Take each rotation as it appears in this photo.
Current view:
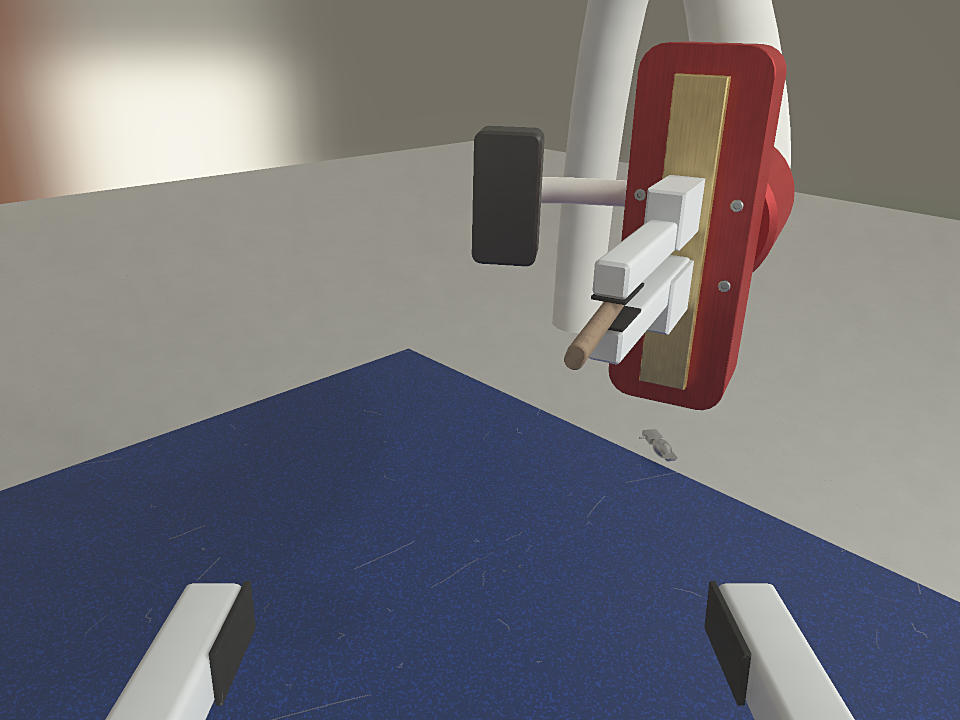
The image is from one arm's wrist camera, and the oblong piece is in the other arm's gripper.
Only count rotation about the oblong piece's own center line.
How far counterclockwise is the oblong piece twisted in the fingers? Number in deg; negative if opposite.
-15.6
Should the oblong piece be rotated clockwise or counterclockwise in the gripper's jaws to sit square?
counterclockwise
